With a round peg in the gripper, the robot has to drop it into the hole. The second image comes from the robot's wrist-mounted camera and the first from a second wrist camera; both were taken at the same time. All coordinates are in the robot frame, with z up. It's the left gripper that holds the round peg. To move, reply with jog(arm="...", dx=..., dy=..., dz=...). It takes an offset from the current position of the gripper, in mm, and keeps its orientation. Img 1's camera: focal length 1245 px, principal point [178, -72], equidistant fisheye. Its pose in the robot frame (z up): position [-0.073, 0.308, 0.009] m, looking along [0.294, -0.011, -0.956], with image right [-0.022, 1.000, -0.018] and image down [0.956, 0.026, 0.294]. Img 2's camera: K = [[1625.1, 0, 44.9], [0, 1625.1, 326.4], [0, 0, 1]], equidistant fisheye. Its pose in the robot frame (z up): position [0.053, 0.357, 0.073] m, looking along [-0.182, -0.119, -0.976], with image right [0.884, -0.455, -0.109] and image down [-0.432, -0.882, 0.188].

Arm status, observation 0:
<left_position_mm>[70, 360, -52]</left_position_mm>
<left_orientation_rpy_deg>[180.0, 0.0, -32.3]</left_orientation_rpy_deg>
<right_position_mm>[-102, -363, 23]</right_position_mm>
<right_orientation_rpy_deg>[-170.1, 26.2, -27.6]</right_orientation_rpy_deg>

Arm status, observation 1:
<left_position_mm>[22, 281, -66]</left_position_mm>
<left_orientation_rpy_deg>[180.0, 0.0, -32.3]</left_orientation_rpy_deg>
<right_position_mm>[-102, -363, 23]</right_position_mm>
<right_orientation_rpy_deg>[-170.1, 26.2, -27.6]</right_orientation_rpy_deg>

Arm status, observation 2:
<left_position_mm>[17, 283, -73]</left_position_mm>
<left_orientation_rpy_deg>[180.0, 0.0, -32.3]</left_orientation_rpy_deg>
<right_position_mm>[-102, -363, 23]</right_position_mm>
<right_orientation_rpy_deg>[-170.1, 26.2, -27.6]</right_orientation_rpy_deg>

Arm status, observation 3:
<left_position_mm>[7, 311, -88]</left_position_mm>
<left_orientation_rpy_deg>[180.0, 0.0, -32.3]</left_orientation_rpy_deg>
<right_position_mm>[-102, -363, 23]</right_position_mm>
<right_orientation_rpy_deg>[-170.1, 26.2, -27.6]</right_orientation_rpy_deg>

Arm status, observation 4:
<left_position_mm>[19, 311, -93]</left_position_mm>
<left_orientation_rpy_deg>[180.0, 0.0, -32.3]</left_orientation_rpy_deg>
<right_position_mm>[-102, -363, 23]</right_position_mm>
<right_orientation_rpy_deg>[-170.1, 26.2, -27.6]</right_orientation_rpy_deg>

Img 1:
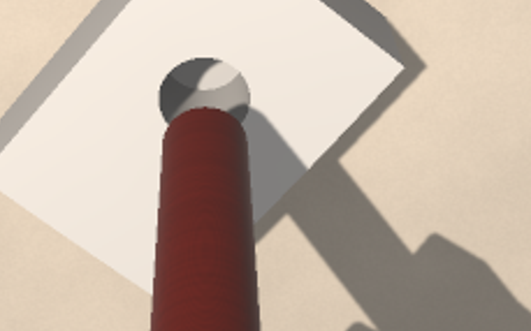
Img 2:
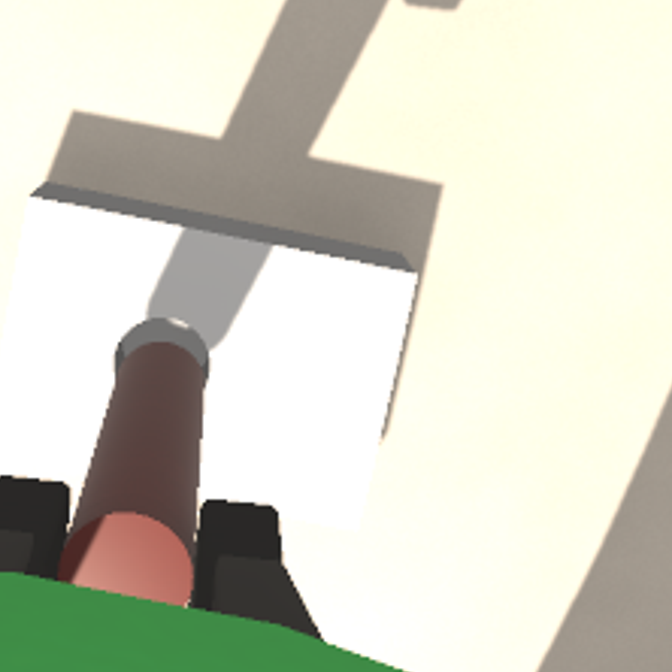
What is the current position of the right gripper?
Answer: [-102, -363, 23]
